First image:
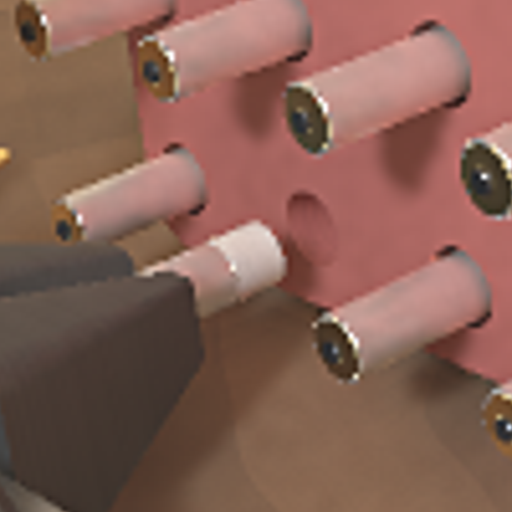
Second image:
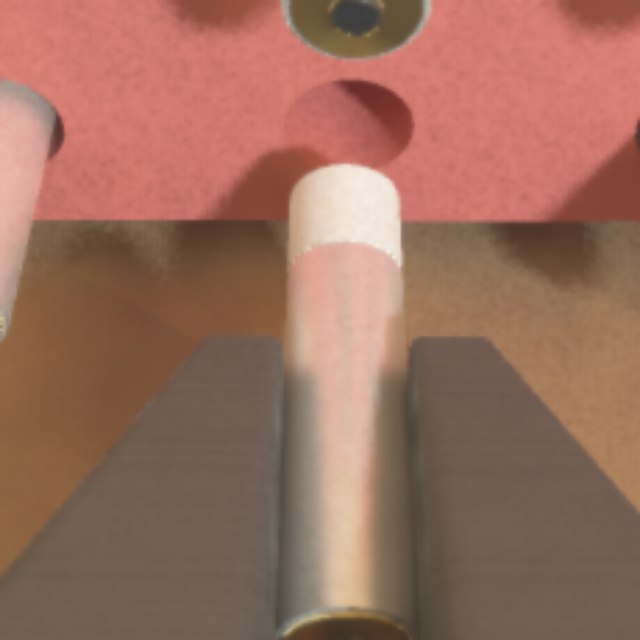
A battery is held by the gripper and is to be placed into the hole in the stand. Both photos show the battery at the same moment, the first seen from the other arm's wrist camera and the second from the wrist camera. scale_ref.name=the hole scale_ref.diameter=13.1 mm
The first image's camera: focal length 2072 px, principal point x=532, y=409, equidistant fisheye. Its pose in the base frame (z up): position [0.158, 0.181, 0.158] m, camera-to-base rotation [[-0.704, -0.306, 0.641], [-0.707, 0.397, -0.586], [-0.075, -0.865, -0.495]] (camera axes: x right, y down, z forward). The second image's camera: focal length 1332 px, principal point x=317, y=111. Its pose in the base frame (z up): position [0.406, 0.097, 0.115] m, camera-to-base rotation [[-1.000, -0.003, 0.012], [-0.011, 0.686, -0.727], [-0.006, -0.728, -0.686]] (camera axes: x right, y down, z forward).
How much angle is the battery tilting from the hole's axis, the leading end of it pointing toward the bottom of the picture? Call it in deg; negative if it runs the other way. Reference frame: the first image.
0.0
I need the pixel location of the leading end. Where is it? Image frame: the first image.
x=265, y=252
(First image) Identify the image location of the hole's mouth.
x=312, y=229
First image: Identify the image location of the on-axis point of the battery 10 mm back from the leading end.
x=215, y=274
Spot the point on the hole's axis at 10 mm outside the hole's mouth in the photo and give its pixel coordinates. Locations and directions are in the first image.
x=264, y=251
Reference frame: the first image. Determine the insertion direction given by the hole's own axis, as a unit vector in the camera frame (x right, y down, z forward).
[0.71, -0.40, 0.59]
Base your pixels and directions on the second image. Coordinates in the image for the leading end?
x=344, y=199
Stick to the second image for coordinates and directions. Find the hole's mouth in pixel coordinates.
x=349, y=127
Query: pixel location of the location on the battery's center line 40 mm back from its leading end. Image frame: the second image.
x=346, y=593
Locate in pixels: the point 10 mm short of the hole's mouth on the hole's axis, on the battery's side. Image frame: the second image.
x=349, y=200
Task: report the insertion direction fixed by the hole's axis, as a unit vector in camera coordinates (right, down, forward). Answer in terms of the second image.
[0.01, -0.69, 0.73]
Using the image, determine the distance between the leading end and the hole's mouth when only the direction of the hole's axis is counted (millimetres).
9.4 mm
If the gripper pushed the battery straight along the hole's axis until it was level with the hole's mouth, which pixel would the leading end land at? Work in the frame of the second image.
x=344, y=131
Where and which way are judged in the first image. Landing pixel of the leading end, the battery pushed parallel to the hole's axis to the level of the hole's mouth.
x=310, y=231
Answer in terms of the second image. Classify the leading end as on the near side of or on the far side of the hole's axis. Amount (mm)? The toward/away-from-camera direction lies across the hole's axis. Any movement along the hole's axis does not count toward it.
far side, 0.6 mm
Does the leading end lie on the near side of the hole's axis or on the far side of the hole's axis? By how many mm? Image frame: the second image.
far side, 0.6 mm
